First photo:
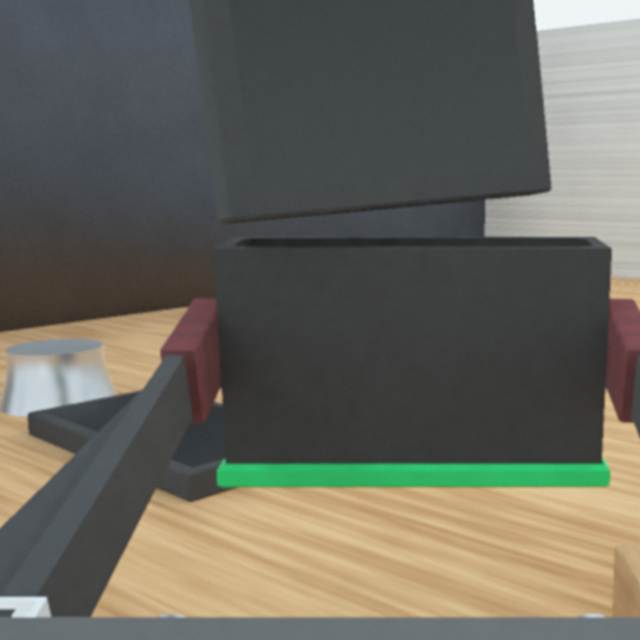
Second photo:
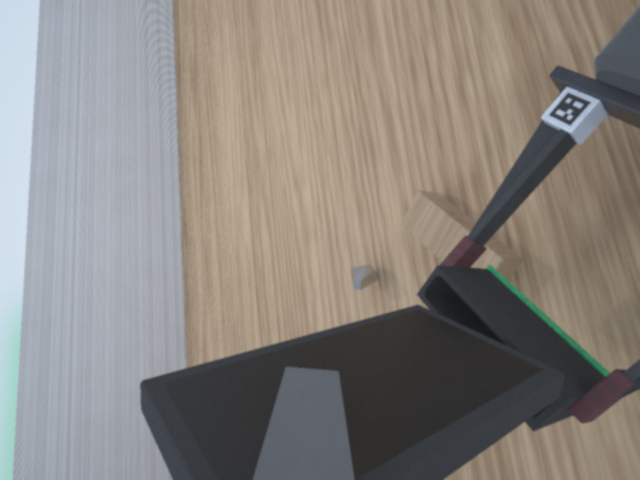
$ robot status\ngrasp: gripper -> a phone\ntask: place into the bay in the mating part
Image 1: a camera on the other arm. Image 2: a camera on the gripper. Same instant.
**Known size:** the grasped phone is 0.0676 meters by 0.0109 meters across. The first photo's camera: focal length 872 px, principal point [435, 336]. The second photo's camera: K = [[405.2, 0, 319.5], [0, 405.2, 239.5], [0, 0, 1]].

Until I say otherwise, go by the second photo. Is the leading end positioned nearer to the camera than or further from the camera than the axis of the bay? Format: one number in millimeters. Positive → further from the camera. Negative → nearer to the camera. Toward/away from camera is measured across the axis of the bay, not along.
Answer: -3.3
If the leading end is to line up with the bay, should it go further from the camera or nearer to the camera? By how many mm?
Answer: Further, 3.3 mm
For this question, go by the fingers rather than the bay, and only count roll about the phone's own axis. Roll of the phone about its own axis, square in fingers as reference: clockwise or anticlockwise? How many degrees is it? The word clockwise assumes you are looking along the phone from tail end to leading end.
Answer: 0.0°
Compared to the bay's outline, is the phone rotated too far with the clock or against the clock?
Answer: against
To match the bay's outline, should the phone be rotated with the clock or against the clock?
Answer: with
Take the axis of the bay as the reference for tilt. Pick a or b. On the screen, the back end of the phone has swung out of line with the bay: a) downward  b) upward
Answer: a
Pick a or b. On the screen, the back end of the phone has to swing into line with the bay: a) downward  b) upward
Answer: b
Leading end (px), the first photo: [393, 207]
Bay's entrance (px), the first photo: [413, 242]
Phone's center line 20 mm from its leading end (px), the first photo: [382, 105]
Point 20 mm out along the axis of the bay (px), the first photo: [413, 140]
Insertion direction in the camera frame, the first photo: [0.00, 0.97, 0.23]
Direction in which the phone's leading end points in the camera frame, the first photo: [0.11, 0.99, 0.11]
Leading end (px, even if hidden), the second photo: [478, 344]
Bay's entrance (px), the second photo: [479, 338]
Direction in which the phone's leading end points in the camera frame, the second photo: [0.80, -0.09, 0.60]
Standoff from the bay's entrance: 7.1 mm
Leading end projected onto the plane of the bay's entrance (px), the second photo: [487, 343]
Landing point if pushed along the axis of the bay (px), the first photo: [394, 242]
